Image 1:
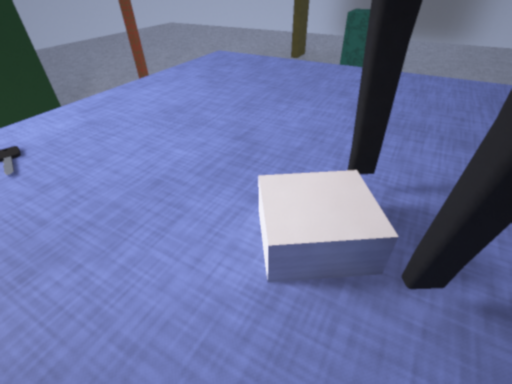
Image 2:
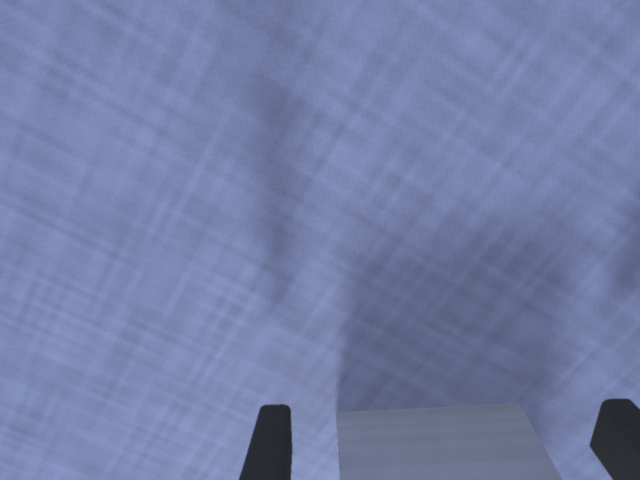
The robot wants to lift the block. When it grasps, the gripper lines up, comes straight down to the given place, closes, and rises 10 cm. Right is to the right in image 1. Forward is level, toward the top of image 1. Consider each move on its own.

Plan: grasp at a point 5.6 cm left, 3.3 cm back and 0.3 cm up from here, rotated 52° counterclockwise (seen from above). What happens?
It slips out as the fingers close.

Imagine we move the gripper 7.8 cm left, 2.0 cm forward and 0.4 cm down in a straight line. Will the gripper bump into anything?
Yes

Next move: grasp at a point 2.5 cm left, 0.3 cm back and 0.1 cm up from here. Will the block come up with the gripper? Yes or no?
Yes

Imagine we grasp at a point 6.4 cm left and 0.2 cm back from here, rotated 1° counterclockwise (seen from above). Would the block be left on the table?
No

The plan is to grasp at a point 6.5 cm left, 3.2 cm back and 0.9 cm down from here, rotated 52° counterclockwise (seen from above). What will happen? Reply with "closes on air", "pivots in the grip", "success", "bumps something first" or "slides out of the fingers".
slides out of the fingers

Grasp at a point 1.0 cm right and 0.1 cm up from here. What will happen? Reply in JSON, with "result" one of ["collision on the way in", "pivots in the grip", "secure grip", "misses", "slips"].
{"result": "misses"}

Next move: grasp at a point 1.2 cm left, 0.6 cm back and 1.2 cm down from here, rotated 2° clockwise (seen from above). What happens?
It's held firmly, and lifts cleanly.

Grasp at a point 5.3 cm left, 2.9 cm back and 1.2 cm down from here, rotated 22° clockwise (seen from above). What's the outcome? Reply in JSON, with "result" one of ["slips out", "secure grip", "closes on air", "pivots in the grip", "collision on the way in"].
{"result": "collision on the way in"}

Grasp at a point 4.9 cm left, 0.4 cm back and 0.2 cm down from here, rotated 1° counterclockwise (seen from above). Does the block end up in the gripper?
Yes.

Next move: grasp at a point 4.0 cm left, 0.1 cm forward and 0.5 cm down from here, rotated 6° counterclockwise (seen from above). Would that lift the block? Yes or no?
Yes

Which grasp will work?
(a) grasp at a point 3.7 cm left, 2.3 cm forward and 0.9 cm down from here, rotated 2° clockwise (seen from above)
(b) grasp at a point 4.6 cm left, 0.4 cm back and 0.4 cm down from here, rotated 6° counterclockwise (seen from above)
(b)
